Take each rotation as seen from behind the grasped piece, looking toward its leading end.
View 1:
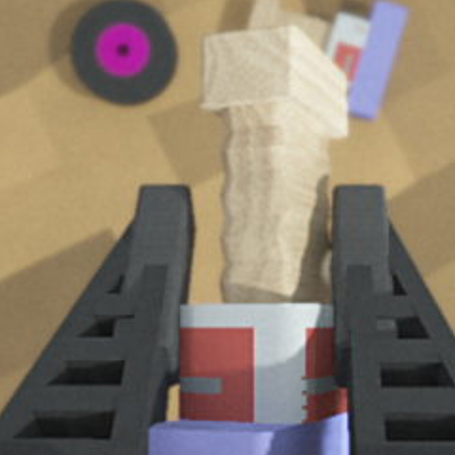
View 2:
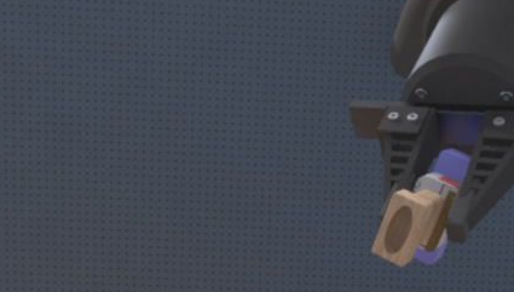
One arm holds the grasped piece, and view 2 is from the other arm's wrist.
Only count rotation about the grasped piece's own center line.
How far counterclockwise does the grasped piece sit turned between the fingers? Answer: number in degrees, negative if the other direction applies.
+19
